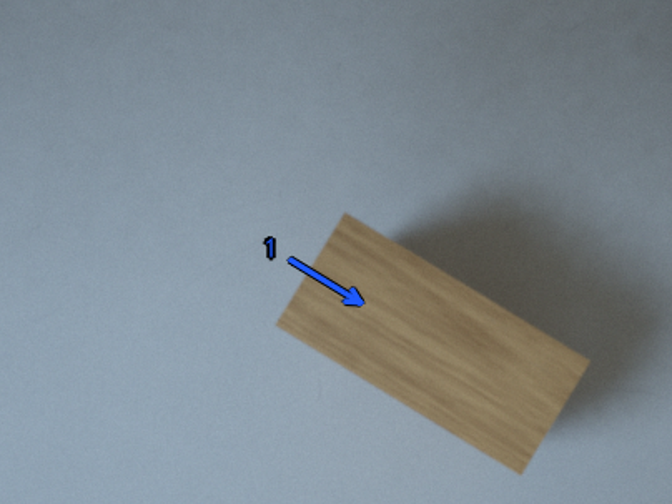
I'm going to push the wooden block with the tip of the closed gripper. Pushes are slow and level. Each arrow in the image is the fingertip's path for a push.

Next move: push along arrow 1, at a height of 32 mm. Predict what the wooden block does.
It slides along with almost no turn.
